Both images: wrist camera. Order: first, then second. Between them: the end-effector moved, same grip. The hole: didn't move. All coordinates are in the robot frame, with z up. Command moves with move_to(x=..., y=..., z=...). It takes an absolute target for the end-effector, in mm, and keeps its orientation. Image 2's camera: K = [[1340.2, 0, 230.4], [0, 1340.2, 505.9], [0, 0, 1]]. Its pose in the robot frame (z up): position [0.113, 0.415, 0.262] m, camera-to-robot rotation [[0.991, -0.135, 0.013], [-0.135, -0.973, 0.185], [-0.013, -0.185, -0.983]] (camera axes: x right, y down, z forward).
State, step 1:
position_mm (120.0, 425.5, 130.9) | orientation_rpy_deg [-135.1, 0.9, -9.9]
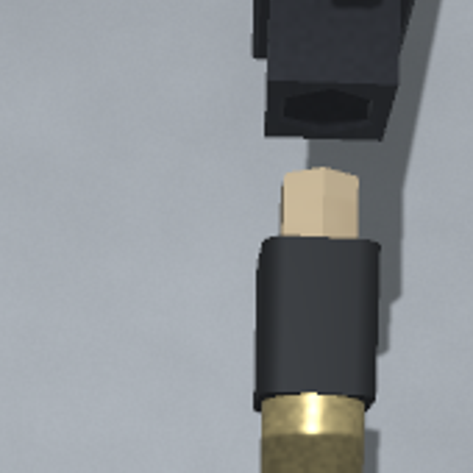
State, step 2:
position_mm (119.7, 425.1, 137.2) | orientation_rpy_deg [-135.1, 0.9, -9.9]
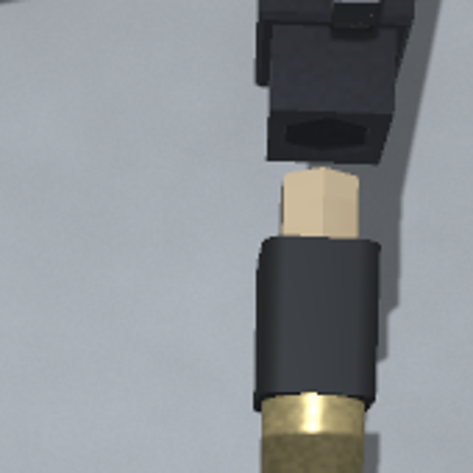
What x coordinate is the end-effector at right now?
119.7
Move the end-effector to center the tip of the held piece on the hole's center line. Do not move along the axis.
move_to(x=120.5, y=425.2, z=134.4)
